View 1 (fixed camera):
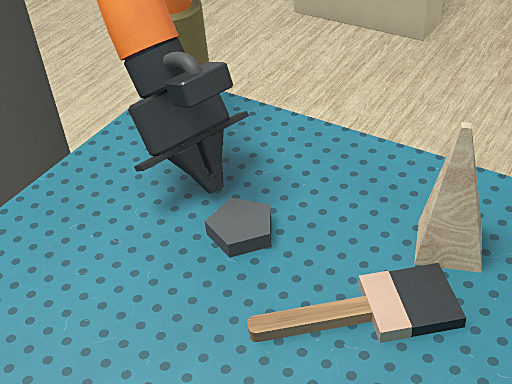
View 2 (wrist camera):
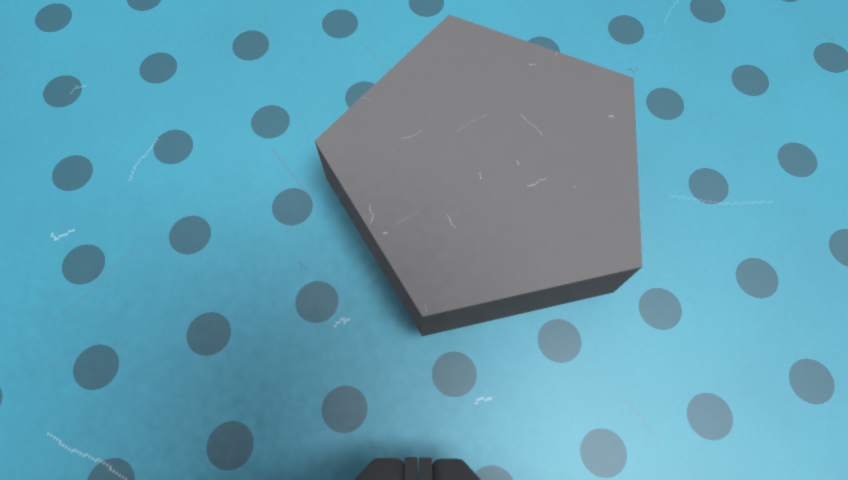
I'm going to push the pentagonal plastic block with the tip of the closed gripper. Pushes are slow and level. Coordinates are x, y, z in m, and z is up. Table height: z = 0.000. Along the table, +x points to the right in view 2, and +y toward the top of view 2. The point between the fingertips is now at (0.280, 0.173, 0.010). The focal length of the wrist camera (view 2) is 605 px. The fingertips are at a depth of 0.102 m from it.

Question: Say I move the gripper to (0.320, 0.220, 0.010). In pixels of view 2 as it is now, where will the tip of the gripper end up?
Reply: (622, 220)

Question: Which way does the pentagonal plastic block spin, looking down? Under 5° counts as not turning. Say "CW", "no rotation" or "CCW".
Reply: CCW

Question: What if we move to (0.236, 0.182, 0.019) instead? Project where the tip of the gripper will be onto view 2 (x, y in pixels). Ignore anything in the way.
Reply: (143, 414)
